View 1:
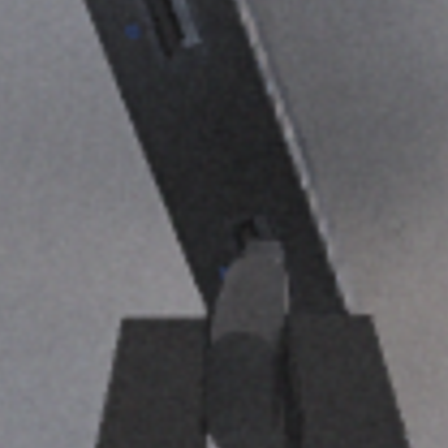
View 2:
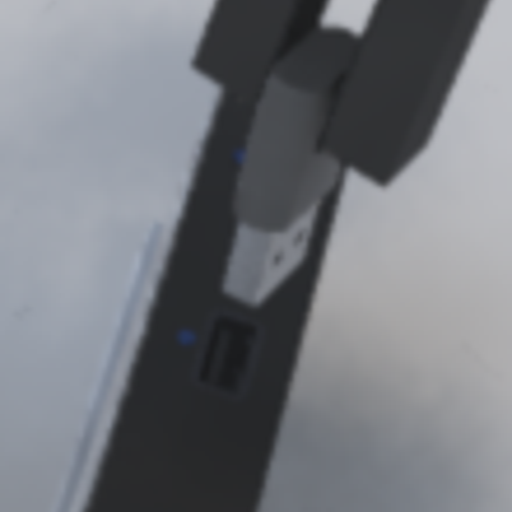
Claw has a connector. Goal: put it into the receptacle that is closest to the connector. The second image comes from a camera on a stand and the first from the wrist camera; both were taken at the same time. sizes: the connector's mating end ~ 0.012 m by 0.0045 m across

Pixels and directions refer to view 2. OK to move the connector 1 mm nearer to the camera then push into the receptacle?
No. Swing the connector's back end 6° to the right, pivoting on its tip. Turn it 20° anticlockwise, as seen from its back end. Then make that move, and guide it straight in.
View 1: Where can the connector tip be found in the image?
(264, 283)
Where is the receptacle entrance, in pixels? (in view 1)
(262, 259)
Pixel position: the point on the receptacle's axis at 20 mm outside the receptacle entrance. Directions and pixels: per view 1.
(267, 316)
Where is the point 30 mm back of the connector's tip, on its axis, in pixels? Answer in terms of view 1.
(243, 386)
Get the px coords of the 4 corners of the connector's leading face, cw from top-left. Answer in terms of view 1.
(247, 239), (282, 240), (281, 326), (247, 324)
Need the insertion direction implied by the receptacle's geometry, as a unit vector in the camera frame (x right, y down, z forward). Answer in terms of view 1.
[0.00, -0.22, 0.97]
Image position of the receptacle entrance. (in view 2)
(228, 353)
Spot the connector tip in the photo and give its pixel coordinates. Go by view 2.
(262, 275)
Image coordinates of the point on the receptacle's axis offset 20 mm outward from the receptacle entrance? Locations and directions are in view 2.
(277, 233)
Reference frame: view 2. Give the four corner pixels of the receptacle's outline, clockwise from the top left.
(217, 313), (257, 327), (238, 395), (197, 380)
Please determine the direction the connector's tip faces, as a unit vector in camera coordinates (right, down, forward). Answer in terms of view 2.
[-0.24, 0.83, 0.50]
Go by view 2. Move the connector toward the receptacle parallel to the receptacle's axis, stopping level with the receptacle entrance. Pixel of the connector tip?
(232, 348)
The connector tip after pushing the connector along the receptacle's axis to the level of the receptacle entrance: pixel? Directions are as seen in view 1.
(261, 250)
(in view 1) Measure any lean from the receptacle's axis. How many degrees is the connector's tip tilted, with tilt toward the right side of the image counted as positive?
6°
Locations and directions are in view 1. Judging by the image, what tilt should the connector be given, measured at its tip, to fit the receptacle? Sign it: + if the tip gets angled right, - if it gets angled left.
-6°
